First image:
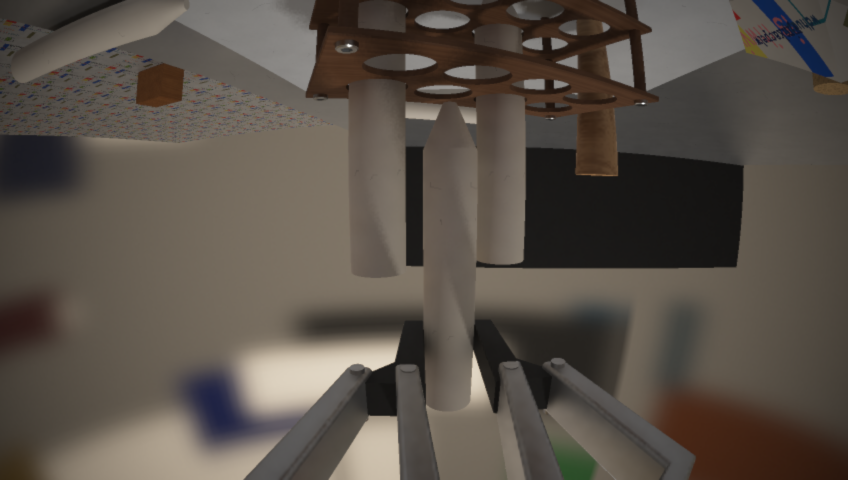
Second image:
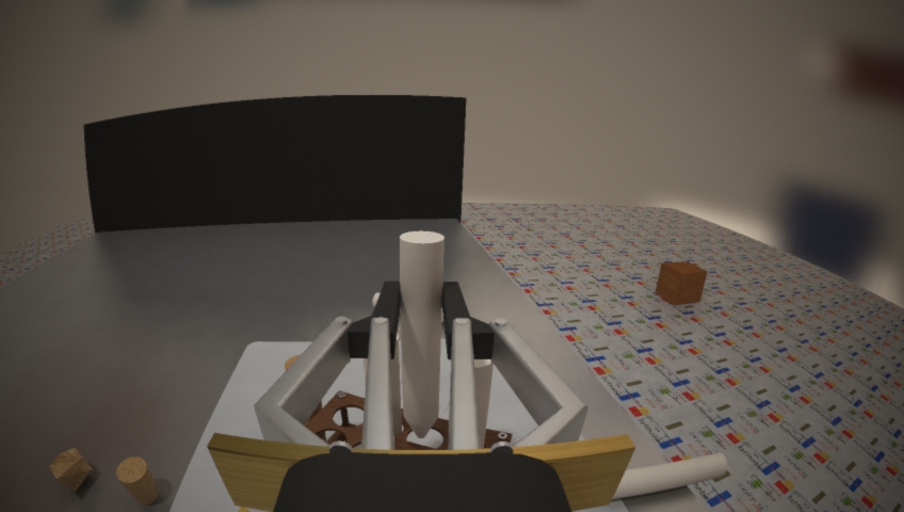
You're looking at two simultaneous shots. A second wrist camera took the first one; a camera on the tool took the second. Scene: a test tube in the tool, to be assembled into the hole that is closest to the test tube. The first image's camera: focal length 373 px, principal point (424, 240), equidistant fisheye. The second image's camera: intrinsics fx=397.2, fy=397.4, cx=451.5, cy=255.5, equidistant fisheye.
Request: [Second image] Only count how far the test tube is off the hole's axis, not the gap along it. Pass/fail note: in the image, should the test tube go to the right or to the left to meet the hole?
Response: To the right
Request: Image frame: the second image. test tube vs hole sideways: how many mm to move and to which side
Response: 2.2 mm, right
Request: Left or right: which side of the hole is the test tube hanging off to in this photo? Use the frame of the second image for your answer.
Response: left
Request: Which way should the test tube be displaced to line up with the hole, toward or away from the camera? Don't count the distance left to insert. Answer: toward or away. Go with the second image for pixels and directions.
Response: away
